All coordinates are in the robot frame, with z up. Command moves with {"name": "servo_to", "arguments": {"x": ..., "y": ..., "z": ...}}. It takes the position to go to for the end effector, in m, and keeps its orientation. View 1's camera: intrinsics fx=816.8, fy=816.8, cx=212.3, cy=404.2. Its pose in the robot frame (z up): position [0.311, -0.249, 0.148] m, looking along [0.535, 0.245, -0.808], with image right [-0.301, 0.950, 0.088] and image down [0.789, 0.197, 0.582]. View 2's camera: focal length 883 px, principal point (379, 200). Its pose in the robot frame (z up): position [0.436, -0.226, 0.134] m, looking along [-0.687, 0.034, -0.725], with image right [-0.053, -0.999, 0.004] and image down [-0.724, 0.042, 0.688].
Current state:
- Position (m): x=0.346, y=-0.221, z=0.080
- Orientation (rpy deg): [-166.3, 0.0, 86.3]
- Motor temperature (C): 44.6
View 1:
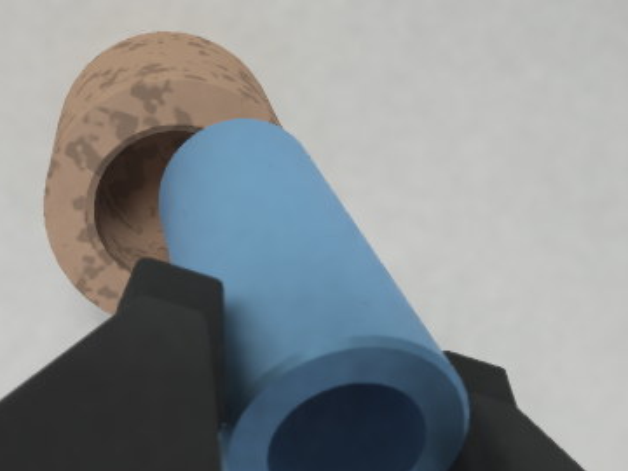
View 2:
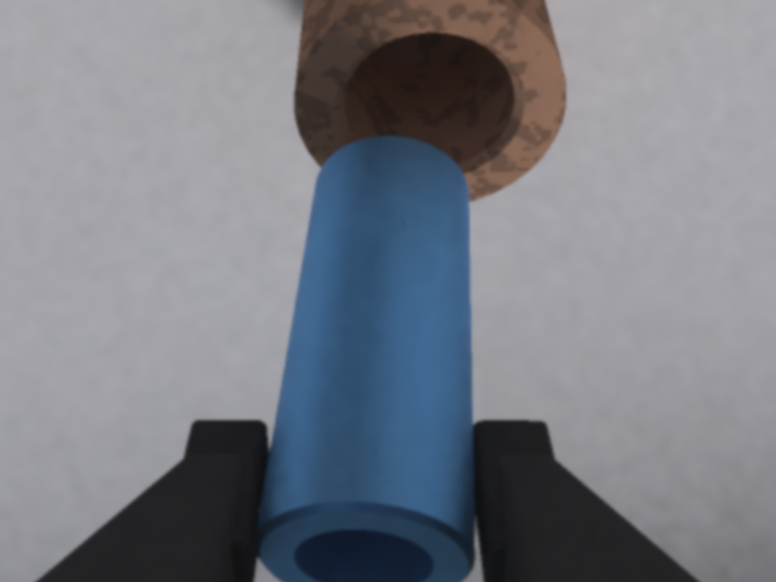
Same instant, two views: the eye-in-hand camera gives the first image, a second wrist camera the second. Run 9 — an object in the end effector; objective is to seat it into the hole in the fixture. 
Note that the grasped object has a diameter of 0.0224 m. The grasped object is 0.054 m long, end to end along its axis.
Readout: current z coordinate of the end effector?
0.080 m

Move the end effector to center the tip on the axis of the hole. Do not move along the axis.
{"name": "servo_to", "arguments": {"x": 0.354, "y": -0.227, "z": 0.080}}
